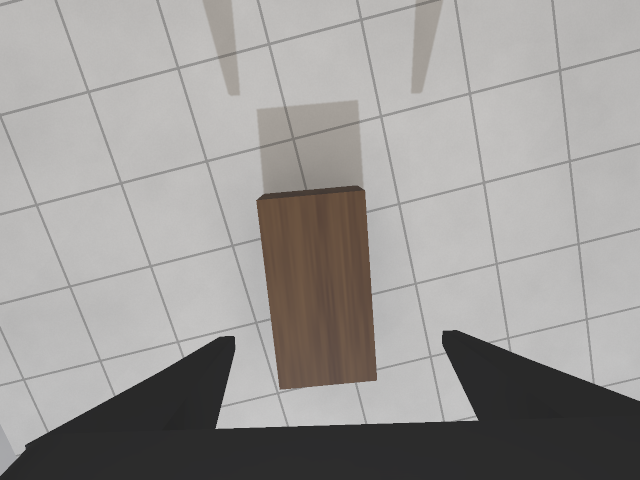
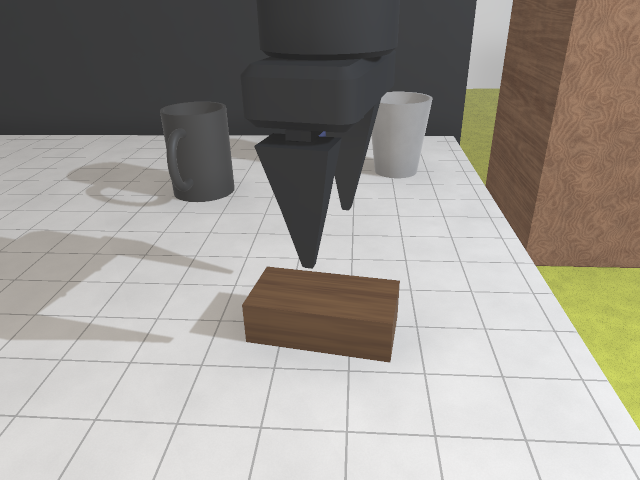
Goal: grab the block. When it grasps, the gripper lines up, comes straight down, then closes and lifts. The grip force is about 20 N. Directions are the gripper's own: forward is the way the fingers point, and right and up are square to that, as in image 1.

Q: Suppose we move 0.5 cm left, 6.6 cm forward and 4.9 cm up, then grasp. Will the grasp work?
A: Yes
